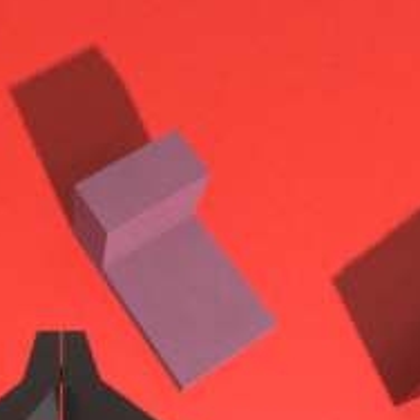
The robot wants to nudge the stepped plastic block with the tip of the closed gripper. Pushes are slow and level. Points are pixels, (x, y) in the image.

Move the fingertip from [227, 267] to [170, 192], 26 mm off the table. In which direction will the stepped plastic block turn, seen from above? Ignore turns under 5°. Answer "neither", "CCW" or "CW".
CCW
